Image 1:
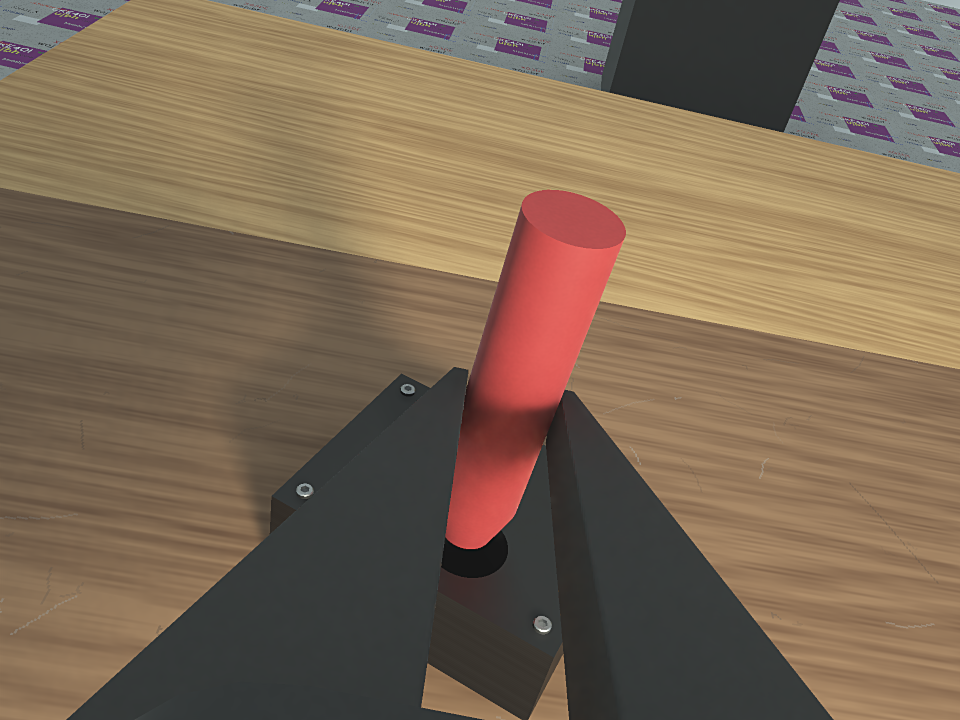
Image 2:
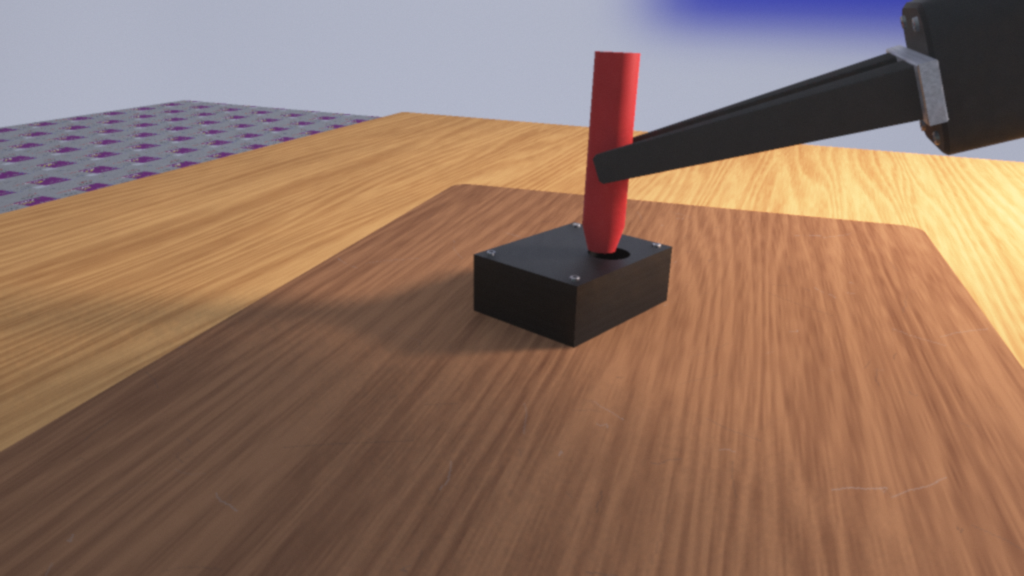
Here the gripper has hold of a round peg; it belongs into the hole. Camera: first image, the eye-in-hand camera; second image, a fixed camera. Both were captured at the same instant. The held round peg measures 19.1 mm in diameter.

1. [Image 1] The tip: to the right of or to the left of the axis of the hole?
left

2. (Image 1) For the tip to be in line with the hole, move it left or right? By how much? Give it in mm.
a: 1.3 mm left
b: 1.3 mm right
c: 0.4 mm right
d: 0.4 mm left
b

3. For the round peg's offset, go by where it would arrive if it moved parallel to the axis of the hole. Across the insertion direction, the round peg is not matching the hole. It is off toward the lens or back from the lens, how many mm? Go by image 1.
Back from the lens, 3.3 mm.

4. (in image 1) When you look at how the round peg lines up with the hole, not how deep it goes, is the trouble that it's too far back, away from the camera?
Yes

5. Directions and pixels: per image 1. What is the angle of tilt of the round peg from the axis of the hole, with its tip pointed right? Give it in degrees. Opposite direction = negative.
-3

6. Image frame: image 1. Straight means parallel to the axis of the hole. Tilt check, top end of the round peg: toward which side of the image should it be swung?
Left
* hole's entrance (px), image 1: (467, 543)
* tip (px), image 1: (466, 527)
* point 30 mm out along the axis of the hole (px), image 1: (491, 454)
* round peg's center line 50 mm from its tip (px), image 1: (521, 370)
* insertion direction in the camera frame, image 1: [-0.18, 0.77, 0.62]
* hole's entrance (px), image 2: (608, 253)
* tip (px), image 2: (601, 249)
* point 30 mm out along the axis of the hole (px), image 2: (613, 188)
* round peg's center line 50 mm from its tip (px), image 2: (610, 138)
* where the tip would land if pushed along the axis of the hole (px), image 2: (601, 252)
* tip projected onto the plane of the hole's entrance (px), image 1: (465, 531)
